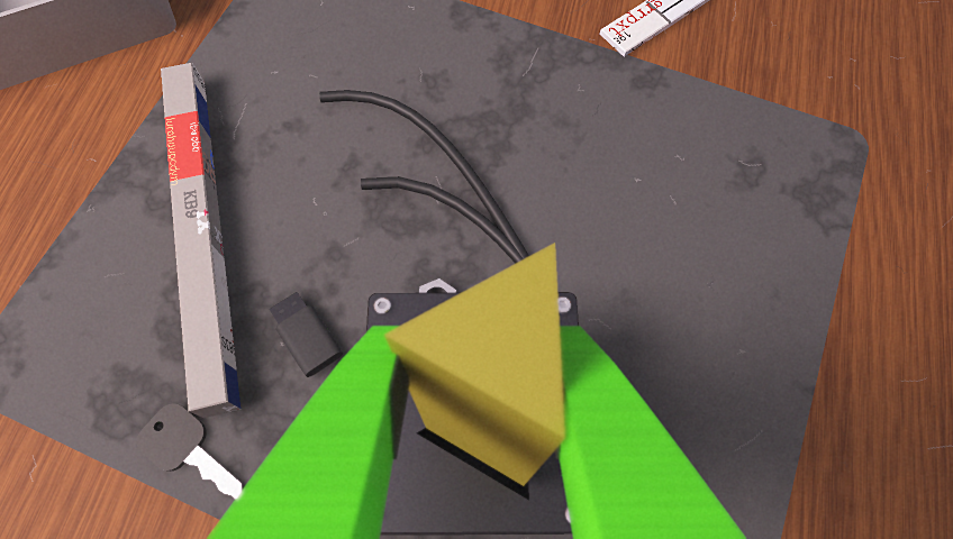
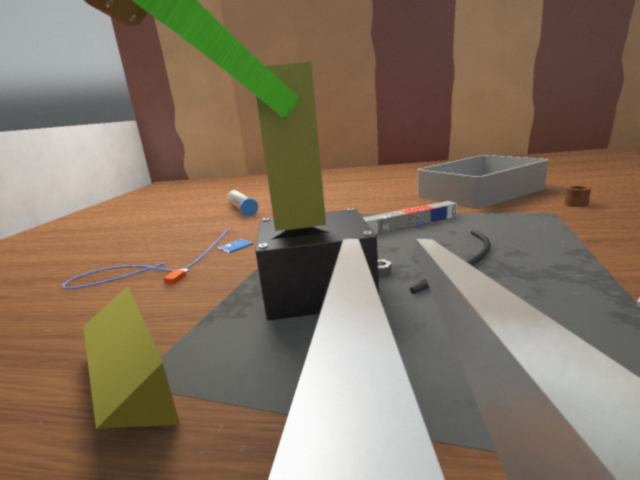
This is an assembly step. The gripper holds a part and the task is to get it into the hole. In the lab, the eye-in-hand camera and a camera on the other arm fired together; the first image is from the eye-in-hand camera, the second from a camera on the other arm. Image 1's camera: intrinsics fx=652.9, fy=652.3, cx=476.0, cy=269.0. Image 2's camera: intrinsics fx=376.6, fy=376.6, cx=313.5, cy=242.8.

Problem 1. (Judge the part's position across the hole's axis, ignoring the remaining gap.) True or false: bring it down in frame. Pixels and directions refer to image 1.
True
